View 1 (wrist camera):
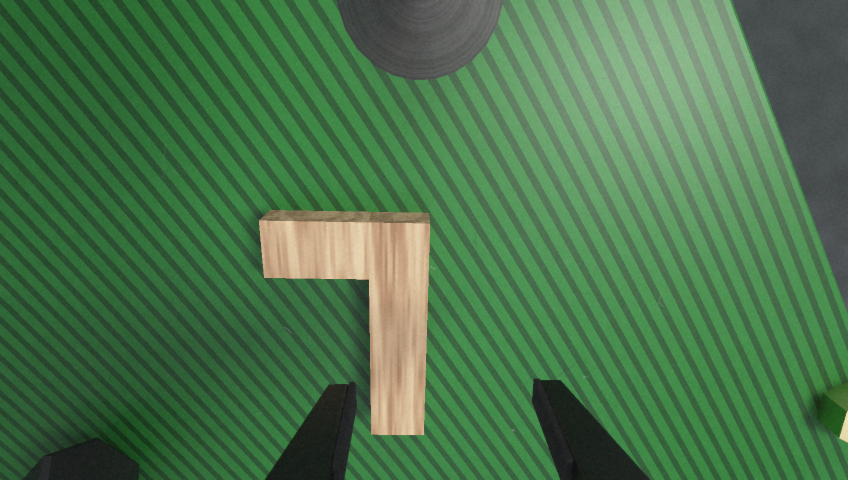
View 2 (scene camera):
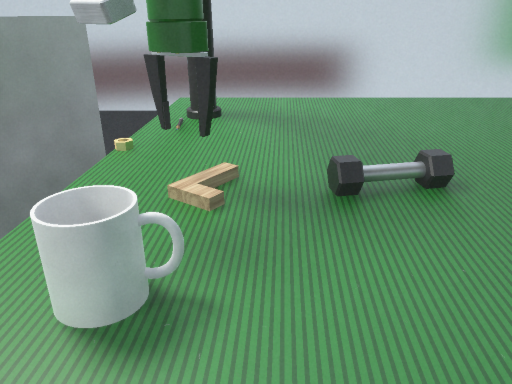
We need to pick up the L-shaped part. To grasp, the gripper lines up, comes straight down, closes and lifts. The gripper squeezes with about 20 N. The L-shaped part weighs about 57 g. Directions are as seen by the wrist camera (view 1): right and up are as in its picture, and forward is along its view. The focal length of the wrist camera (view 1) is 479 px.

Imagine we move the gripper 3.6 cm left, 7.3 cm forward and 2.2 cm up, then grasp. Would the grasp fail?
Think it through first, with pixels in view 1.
Open fingertips: (307, 306) and (432, 304)
Their height above the table: 0.8 cm
Way in: clear.
The fingers overlap it by 1.1 cm from their tips.
Width at the pads: 2.9 cm
Once gripped, the pads press on it head-on.
Weight: about 57 g
Center of mass: (376, 304), 1.2 cm horizontally from the middle of where it's gripped
The pads can hold that.
Answer: No.

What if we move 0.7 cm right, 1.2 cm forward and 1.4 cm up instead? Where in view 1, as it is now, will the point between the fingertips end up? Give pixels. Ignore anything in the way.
(461, 348)

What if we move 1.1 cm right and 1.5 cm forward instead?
(469, 379)

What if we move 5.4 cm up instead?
(444, 247)

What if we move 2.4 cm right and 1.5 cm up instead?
(508, 351)
